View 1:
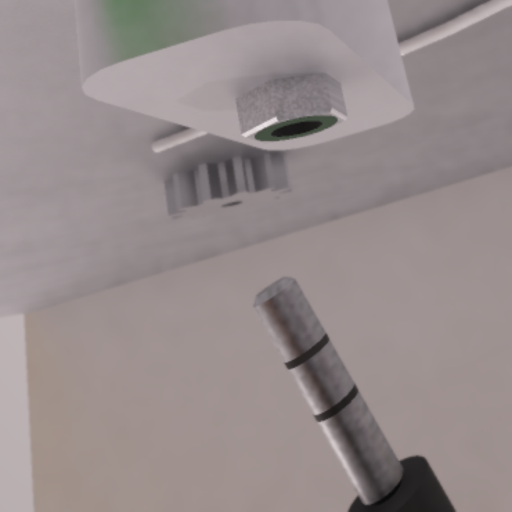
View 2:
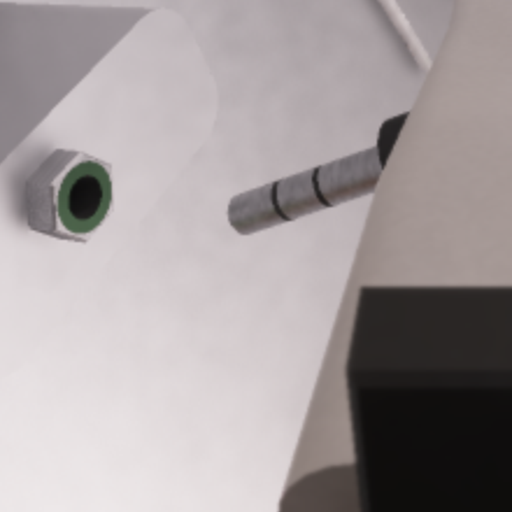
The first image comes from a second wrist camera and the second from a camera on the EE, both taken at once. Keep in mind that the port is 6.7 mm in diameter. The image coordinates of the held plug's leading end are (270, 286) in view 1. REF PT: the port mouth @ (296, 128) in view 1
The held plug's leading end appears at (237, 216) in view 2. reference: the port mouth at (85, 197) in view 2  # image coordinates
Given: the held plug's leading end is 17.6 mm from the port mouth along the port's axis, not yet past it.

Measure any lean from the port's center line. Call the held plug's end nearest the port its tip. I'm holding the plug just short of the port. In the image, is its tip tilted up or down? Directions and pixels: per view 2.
Down

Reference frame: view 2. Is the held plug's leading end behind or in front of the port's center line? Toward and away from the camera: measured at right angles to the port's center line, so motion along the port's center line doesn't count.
behind

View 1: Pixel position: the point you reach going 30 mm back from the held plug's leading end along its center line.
(386, 491)

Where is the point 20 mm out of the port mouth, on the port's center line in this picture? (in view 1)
(327, 289)

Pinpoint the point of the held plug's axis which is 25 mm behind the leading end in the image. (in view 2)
(373, 169)

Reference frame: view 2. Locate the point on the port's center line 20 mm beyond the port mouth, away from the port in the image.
(192, 210)

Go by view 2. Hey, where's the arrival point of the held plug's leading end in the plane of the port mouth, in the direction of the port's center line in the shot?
(146, 205)

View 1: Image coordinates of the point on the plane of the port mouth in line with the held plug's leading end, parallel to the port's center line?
(249, 157)

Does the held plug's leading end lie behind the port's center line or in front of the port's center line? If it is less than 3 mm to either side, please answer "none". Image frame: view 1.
behind

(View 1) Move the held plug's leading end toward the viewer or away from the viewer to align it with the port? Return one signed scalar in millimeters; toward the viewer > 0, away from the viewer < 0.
11.6
